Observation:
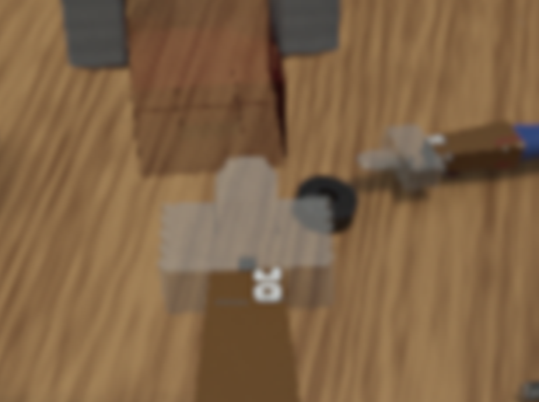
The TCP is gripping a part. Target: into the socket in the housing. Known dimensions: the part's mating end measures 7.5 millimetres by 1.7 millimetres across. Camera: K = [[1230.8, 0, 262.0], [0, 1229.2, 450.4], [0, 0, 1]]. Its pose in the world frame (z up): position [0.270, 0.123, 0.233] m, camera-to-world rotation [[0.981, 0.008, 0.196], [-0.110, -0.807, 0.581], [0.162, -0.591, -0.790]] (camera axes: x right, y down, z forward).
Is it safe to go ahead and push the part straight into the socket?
No. Swing the part's rear end 6° to the right, pivoting on its tip. Twist it 3° clockwise, as seen from its rear end. Move the part 3.9 mm to the left and 4.1 mm away from the viewer. Then guide it straight in.

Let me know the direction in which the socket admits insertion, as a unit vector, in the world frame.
[0.00, 1.00, -0.02]

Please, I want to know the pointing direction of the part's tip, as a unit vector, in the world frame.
[0.10, 0.99, -0.01]

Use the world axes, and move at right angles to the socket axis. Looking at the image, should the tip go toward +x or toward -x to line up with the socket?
-x
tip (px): (246, 160)
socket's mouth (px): (211, 130)
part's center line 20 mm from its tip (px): (247, 275)
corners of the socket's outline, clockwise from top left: (179, 125), (242, 120), (242, 136), (180, 140)
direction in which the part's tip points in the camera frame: [-0.01, -0.79, 0.61]
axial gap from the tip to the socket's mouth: 11.8 mm
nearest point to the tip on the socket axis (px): (219, 190)
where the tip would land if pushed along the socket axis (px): (237, 100)
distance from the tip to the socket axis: 5.7 mm
